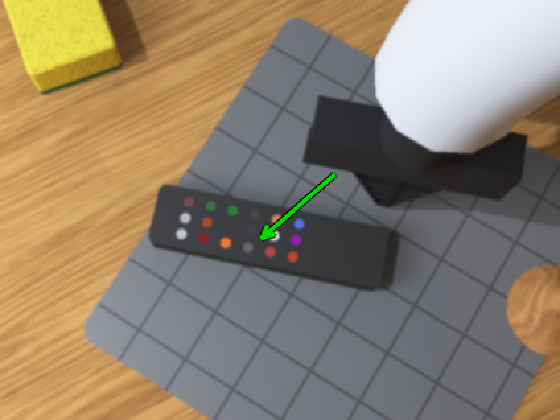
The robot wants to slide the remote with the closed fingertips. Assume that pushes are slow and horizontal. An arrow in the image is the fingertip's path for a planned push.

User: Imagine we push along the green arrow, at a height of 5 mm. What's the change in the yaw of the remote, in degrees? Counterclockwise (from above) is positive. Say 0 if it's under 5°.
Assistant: 0
